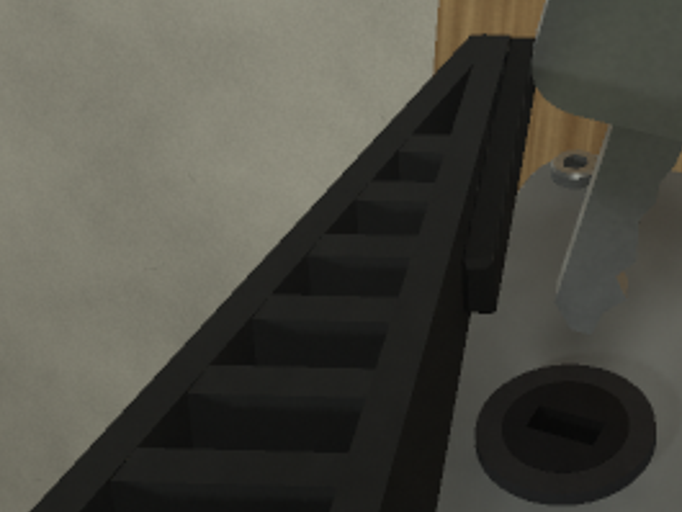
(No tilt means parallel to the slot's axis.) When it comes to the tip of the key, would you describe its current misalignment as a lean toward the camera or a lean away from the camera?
Away
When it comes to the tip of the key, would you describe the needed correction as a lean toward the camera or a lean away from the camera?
Toward
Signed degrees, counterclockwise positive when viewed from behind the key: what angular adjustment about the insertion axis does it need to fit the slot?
-20
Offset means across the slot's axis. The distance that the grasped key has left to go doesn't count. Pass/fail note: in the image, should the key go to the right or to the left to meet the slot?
To the left
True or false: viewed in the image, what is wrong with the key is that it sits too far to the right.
True
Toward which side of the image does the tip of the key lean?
Left
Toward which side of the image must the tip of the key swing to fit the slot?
Right
